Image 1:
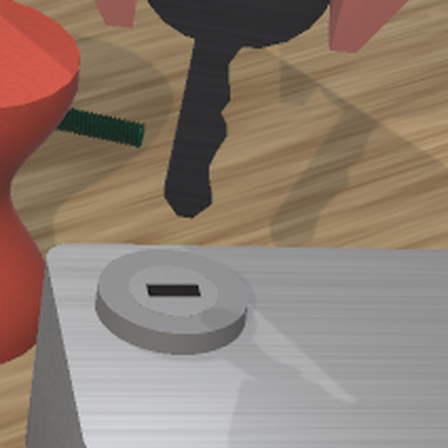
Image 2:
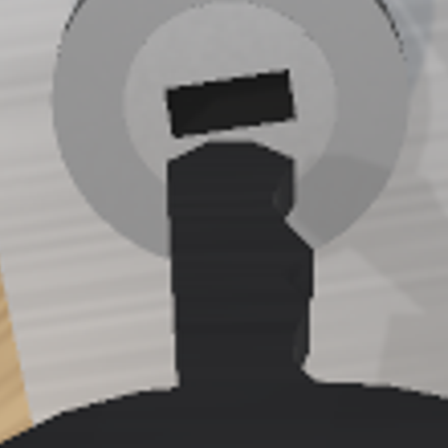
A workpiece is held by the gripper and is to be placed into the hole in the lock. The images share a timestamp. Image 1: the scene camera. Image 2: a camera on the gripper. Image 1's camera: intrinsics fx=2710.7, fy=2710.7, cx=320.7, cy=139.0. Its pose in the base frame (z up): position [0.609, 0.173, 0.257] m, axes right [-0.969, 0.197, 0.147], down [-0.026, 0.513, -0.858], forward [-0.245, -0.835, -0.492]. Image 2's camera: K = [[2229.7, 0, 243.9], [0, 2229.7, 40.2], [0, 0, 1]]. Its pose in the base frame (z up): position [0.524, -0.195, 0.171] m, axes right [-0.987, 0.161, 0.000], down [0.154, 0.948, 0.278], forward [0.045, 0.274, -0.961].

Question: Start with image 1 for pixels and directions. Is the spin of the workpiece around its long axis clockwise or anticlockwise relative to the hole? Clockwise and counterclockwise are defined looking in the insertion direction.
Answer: Clockwise
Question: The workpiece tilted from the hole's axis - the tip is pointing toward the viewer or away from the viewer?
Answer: Away
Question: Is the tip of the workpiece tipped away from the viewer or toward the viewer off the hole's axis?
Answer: Away
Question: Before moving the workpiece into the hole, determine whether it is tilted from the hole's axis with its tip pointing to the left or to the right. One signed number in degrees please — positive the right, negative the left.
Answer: -3
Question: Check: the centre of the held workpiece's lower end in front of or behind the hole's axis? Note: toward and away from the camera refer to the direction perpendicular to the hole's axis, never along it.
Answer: Behind
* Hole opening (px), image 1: x=173, y=290
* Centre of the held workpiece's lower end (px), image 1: x=185, y=212
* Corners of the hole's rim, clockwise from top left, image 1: x=145, y=283, x=197, y=284, x=201, y=297, x=148, y=296
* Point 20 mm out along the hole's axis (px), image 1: x=190, y=174
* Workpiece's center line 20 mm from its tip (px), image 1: x=209, y=97
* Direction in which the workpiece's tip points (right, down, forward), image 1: [-0.20, 0.82, 0.53]
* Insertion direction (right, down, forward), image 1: [-0.15, 0.86, 0.49]
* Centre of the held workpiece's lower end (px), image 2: x=230, y=162
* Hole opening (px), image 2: x=230, y=104
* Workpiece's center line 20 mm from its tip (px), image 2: x=250, y=320
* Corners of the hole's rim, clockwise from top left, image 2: x=163, y=88, x=288, y=69, x=296, y=119, x=172, y=138
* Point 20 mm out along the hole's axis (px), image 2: x=228, y=217
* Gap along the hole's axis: 13.2 mm
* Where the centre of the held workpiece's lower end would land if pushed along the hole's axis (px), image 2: x=231, y=92
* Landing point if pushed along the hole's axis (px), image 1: x=174, y=287
